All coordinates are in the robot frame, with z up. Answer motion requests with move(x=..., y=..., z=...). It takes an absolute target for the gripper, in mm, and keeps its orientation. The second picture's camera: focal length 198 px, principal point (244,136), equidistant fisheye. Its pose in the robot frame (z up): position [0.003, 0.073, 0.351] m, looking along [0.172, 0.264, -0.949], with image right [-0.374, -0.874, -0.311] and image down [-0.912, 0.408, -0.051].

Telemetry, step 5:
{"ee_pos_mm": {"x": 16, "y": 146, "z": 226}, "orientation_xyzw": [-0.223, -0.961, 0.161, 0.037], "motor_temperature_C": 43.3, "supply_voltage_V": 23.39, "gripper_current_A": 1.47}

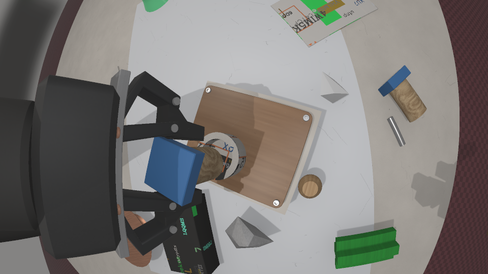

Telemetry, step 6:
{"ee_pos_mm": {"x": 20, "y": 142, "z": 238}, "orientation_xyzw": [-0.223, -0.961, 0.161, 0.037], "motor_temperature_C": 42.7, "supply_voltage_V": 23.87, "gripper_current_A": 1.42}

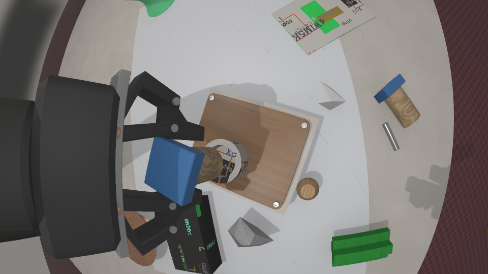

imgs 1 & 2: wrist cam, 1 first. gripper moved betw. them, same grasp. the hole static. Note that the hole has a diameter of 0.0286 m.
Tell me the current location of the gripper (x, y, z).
{"x": 20, "y": 142, "z": 238}
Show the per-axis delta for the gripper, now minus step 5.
{"x": 4, "y": -4, "z": 12}
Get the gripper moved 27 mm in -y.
move(x=20, y=115, z=238)
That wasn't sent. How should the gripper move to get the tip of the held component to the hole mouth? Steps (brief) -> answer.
Now at {"x": 20, "y": 142, "z": 238}
Move by {"x": 1, "y": 2, "z": -25}
x: 20 + 1 = 21
y: 142 + 2 = 144
z: 238 - 25 = 213
Final answer: move(x=21, y=144, z=213)
